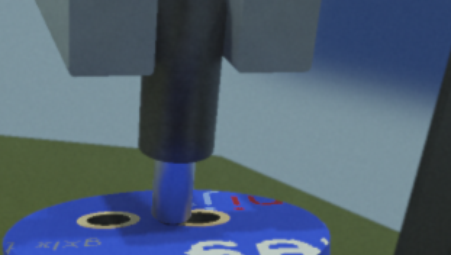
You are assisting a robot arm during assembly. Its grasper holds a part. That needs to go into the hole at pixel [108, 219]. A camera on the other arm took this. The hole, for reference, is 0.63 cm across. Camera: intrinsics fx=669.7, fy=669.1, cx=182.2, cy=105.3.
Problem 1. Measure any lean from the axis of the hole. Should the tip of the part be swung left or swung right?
It should be swung right.
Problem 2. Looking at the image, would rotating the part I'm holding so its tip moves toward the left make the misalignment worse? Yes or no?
Yes
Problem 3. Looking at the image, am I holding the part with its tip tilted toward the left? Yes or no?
Yes
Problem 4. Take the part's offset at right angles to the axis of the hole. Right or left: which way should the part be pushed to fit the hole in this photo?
It should be pushed to the left.
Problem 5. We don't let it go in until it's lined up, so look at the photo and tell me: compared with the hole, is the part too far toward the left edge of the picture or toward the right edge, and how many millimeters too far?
Toward the right edge, 8.8 mm
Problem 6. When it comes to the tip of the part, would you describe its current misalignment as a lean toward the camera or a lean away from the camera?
Away
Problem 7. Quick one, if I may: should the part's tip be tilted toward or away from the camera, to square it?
Toward
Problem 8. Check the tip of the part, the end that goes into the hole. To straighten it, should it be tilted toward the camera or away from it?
Toward the camera
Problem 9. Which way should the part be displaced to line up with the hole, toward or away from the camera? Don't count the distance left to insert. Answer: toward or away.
away
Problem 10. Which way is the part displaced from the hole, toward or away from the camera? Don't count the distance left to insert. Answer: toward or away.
toward
